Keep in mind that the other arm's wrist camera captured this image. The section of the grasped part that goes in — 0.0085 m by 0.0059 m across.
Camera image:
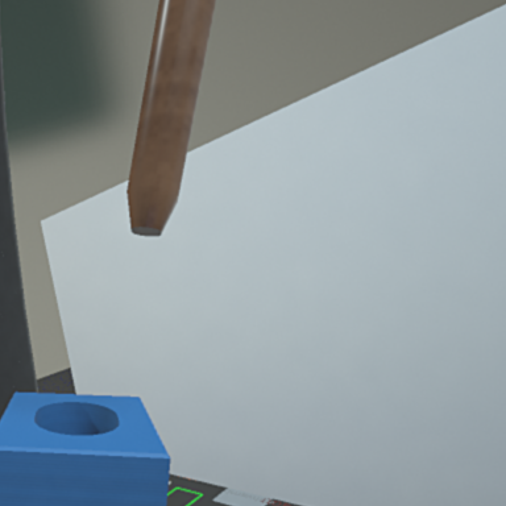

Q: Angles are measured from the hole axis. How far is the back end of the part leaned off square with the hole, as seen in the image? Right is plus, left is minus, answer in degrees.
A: 7°
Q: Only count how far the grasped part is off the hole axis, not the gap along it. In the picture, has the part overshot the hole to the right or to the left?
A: It has overshot to the right.
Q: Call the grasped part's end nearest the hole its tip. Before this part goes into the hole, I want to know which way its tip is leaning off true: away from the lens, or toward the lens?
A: Toward the lens
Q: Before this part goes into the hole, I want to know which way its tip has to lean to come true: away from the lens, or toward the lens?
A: Away from the lens
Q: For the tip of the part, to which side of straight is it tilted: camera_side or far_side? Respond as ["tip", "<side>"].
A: ["tip", "camera_side"]
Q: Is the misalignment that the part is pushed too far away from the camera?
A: No
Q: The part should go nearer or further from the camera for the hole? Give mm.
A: Further, 5.1 mm.
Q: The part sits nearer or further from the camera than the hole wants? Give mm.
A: Nearer, 5.1 mm.
